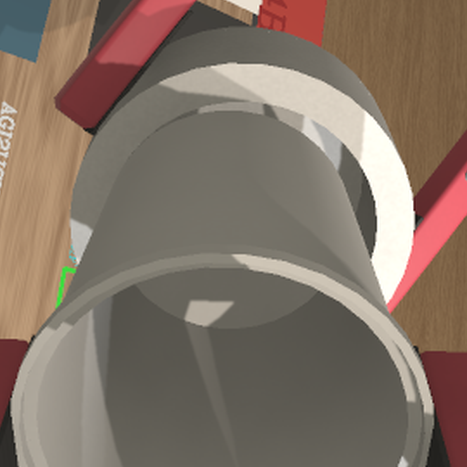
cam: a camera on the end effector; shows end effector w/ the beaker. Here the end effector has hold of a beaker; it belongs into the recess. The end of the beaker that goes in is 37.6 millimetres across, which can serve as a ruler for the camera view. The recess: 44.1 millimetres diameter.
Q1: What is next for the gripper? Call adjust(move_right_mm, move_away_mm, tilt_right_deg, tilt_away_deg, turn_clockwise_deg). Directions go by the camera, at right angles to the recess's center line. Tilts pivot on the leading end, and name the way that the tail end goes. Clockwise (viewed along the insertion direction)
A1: adjust(2.1, 4.1, 0, 0, 0)
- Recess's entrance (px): (242, 231)
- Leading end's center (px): (228, 226)
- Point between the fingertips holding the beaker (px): (223, 371)
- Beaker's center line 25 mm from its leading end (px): (226, 307)
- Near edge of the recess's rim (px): (244, 101)
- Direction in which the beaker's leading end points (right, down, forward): [0.01, -0.56, 0.83]
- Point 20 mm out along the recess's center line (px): (241, 290)

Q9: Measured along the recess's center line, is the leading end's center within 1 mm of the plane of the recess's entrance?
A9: No
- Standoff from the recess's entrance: 7.1 mm
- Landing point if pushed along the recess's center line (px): (229, 207)
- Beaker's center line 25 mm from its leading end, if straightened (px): (226, 307)
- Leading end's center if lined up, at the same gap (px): (242, 250)
